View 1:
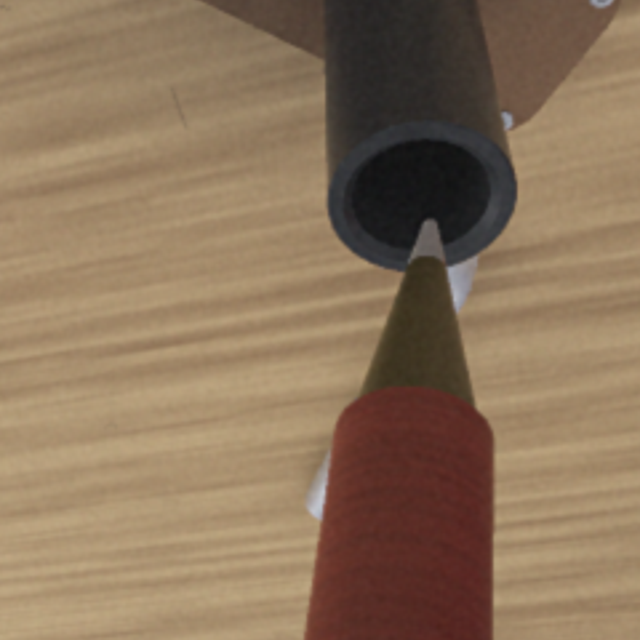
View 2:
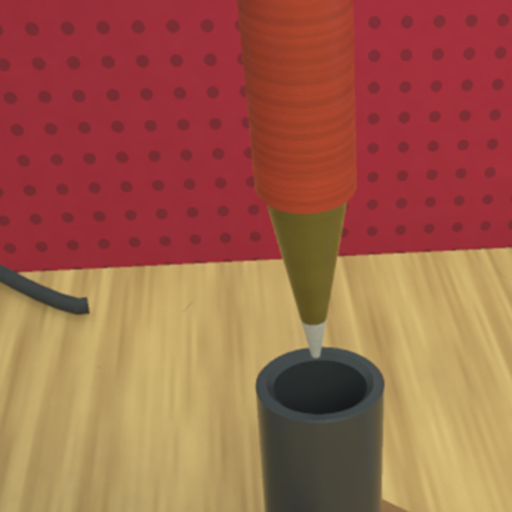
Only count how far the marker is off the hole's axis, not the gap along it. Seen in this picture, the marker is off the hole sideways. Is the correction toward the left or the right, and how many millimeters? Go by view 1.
Toward the left, 0.9 mm
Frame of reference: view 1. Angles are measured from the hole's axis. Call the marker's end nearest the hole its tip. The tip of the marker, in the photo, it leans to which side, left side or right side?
right
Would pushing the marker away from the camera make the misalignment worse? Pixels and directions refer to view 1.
No
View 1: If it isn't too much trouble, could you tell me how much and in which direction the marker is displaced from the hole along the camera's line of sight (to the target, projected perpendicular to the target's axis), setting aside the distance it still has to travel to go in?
0.8 mm toward the camera
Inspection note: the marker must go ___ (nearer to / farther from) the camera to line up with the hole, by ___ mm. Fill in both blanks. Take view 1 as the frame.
Farther from, 0.8 mm
